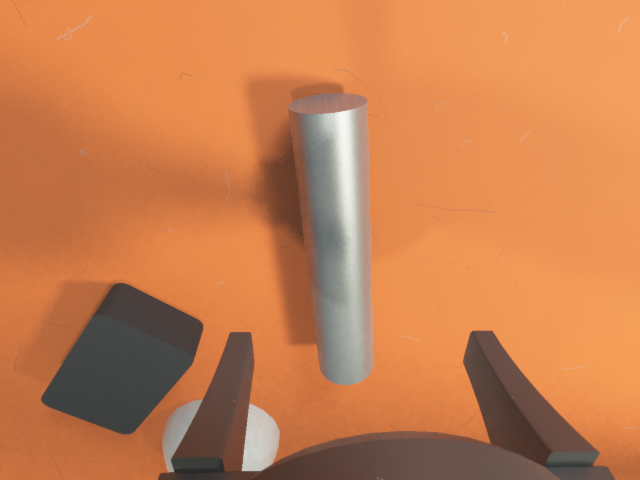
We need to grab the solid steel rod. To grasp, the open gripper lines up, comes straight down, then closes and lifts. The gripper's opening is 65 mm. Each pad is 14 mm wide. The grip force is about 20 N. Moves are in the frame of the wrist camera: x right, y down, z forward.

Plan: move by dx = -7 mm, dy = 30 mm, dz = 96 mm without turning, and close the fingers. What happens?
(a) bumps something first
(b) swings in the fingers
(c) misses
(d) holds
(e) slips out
b

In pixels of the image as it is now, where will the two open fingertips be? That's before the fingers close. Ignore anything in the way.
(268, 357) and (390, 356)

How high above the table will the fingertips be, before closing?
11 mm

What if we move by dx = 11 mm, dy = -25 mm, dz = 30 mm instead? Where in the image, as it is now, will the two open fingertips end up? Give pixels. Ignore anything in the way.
(294, 261) and (467, 260)

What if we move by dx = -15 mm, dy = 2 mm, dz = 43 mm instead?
(234, 324) and (393, 323)

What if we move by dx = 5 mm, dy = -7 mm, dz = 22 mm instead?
(276, 312) and (459, 311)
